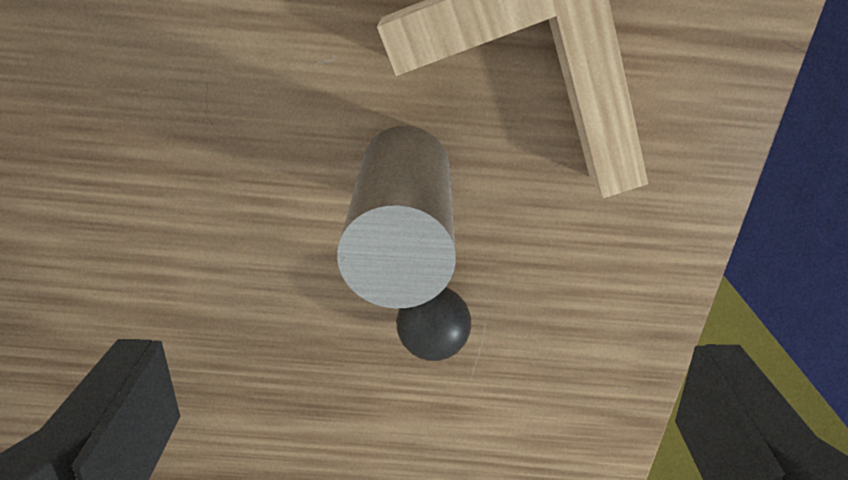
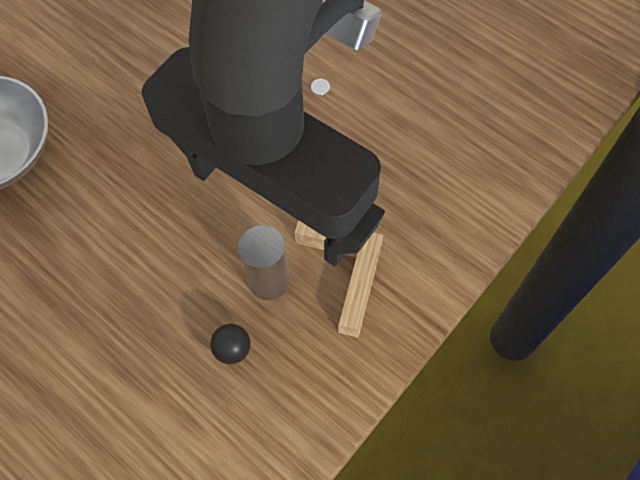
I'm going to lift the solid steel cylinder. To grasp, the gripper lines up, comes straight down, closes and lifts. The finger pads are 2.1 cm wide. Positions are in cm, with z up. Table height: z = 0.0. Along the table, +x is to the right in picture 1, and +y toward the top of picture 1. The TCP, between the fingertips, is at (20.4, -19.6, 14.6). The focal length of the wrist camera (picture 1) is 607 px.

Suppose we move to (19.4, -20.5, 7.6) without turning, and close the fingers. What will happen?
It's held firmly, and lifts cleanly.

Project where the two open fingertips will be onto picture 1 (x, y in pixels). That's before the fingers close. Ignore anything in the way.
(226, 255) and (566, 257)

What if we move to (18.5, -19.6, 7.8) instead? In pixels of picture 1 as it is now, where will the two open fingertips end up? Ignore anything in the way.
(191, 234) and (542, 237)

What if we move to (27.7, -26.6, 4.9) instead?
(470, 351) and (740, 353)
